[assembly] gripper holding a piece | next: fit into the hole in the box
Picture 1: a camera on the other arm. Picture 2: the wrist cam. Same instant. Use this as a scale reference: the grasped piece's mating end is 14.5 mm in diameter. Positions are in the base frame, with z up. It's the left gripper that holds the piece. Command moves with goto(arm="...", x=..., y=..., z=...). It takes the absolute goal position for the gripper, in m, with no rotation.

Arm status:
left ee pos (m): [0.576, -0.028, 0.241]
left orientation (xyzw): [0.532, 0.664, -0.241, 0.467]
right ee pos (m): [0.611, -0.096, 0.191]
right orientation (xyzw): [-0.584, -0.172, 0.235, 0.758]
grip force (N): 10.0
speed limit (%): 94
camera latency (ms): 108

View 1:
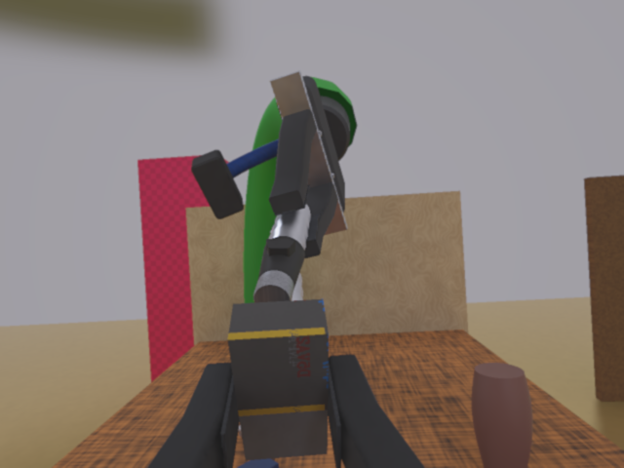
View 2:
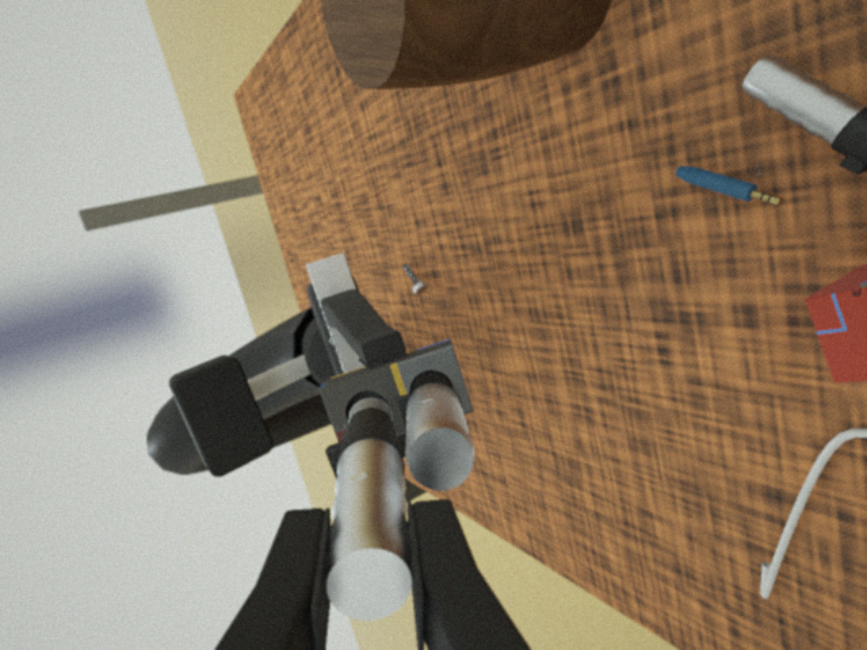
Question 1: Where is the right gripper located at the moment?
[0.611, -0.096, 0.191]
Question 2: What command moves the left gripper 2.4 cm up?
goto(arm="left", x=0.576, y=-0.028, z=0.265)
